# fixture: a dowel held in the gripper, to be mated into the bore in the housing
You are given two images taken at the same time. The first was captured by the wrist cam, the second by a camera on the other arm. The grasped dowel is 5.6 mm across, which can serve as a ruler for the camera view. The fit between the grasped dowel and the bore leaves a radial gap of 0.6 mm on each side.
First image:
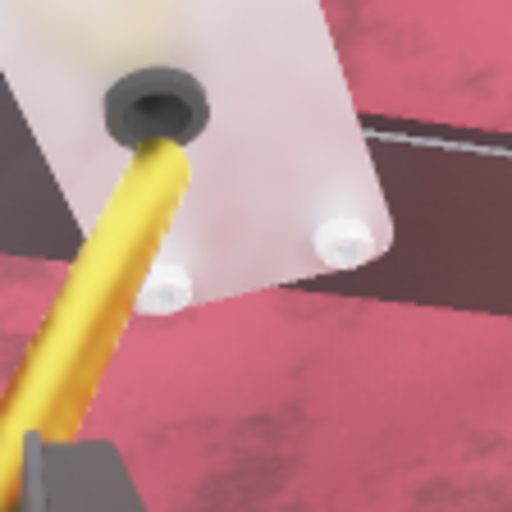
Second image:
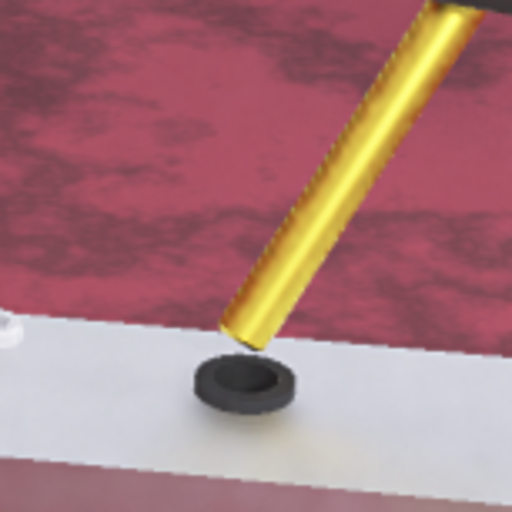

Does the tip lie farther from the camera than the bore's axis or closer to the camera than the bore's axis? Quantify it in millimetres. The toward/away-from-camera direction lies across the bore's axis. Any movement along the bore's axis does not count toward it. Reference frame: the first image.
1.2 mm farther
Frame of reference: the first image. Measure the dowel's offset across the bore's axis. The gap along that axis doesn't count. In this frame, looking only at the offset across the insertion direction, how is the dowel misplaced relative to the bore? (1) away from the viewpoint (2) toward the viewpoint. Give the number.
1
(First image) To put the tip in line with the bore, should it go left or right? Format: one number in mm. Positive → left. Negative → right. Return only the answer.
-0.2
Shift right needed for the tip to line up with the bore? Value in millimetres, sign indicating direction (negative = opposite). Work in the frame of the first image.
+0.2
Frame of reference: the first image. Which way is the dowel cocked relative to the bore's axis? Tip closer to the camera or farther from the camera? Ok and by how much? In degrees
27° farther
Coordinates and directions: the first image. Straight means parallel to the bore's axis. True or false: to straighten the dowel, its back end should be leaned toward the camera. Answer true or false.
false
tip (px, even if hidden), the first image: (164, 162)
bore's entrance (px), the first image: (157, 117)
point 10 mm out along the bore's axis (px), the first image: (178, 216)
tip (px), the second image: (238, 340)
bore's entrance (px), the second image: (245, 377)
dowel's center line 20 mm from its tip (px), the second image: (349, 170)
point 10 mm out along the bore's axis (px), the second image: (253, 288)
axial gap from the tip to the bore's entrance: 3.9 mm
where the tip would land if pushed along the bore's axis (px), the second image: (235, 374)
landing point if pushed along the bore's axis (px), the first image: (156, 125)
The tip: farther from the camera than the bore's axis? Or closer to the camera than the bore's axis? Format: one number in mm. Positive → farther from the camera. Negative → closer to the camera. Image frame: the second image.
+0.4
